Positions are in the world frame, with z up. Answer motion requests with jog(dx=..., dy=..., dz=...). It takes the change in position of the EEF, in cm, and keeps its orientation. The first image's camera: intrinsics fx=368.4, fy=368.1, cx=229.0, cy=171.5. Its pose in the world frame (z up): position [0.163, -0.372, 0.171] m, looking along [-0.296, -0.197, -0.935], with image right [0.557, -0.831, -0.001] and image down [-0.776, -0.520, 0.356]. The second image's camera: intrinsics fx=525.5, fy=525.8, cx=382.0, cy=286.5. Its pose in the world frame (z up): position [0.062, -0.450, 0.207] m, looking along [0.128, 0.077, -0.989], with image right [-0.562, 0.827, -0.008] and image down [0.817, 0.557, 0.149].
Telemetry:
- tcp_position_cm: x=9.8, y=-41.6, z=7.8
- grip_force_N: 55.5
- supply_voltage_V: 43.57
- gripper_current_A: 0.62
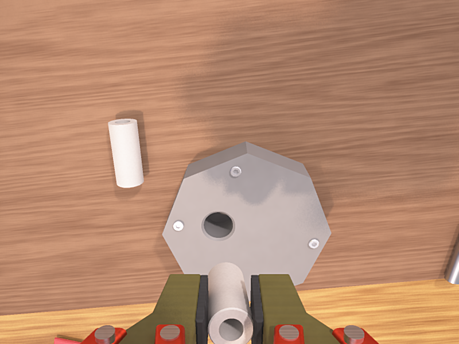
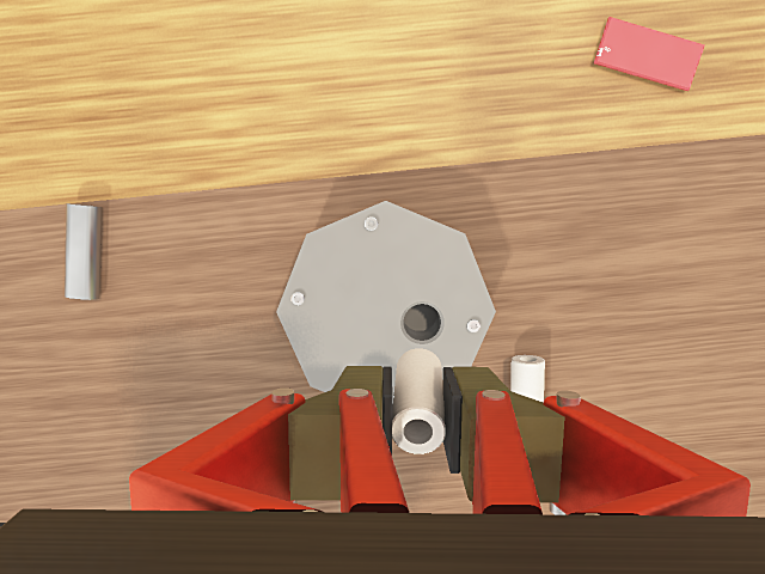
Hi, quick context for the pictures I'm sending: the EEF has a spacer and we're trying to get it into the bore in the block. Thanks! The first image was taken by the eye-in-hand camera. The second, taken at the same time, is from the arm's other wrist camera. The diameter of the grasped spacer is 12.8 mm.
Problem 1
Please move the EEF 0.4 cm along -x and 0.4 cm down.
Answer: jog(dx=-0.4, dy=0.0, dz=-0.4)

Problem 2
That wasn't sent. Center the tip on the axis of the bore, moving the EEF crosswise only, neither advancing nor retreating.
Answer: jog(dx=-0.5, dy=0.1, dz=0.0)
